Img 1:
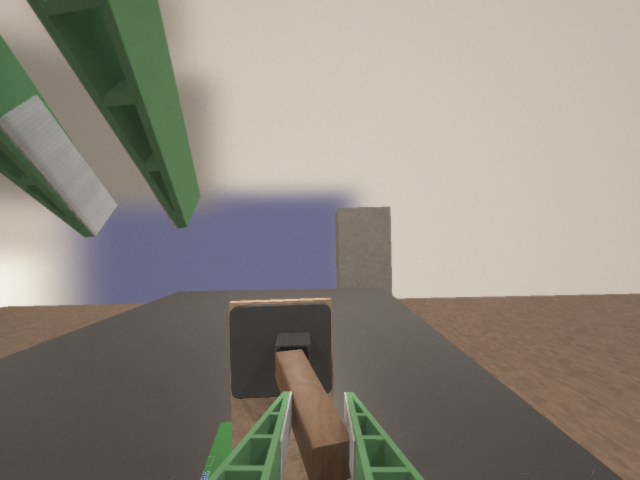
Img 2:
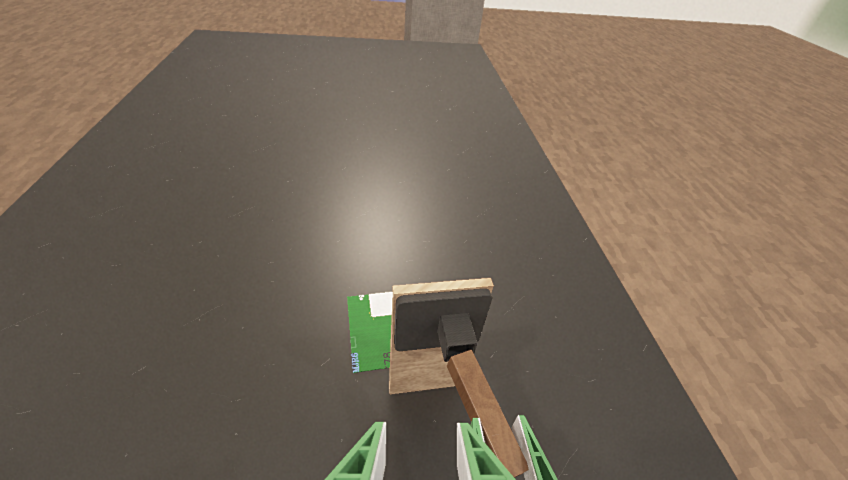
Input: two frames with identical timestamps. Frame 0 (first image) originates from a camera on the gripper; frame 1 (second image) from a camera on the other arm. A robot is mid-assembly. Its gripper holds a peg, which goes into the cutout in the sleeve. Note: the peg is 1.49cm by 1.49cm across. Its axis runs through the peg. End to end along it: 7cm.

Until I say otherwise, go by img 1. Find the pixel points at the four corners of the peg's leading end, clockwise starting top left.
(275, 352), (302, 349), (301, 374), (275, 378)
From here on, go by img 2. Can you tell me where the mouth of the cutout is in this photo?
(460, 352)
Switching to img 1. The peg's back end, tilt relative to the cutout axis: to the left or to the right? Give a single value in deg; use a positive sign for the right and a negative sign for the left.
14
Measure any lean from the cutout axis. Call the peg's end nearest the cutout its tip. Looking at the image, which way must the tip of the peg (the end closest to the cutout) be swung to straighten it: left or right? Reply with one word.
right
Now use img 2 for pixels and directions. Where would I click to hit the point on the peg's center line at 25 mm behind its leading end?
(476, 396)
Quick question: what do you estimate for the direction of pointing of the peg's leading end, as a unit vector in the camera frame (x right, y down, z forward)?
[-0.38, -0.75, 0.55]
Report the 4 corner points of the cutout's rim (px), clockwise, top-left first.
(449, 347), (475, 344), (471, 358), (446, 360)
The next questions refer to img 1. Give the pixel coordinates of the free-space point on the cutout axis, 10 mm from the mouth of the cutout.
(293, 369)
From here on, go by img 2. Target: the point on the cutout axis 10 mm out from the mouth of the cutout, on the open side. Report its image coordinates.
(464, 366)
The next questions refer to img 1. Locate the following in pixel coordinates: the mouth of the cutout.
(293, 362)
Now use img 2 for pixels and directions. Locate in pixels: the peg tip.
(458, 358)
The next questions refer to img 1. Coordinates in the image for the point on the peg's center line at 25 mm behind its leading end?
(300, 389)
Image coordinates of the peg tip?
(289, 363)
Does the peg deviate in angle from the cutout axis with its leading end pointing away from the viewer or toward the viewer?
Toward
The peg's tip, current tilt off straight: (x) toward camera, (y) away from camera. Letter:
x
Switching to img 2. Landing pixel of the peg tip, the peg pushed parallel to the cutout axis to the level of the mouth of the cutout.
(457, 352)
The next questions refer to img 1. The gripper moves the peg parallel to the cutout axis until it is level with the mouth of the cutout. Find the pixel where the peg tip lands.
(289, 360)
